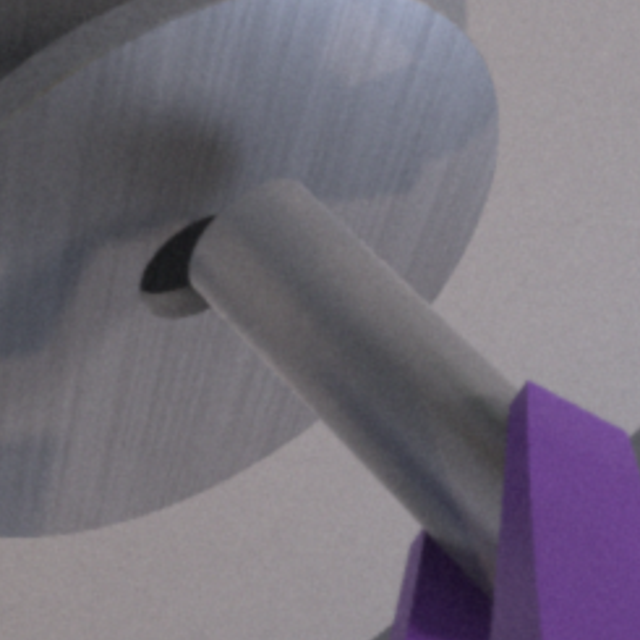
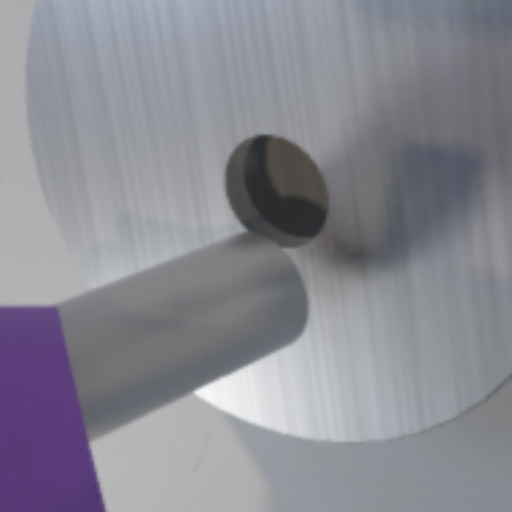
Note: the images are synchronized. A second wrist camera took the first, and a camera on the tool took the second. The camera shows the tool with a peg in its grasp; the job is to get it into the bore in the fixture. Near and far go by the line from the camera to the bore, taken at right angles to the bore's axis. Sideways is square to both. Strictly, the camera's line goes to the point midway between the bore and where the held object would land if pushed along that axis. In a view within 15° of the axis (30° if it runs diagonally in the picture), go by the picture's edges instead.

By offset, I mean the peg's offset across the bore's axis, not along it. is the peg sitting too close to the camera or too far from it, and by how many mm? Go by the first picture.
too close to the camera, 12 mm

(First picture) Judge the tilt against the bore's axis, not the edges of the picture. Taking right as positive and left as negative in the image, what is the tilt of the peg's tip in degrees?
-5°

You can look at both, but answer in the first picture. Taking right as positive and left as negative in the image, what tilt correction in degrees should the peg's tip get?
5°

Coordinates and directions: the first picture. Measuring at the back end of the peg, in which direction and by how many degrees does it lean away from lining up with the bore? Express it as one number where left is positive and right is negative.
-5°

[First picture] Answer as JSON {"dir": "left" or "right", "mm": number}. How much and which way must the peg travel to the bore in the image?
{"dir": "left", "mm": 8}

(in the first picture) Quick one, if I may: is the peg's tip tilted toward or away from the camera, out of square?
Toward

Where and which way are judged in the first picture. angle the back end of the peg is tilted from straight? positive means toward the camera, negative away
-6°

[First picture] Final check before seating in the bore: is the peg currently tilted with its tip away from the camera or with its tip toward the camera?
It is tilted with its tip 6° toward the camera.
